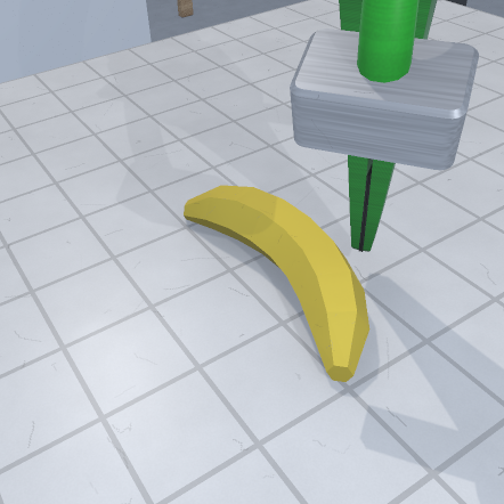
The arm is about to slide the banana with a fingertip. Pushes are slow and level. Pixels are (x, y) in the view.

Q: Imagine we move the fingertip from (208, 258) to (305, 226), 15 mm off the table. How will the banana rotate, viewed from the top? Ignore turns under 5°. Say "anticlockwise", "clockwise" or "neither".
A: clockwise
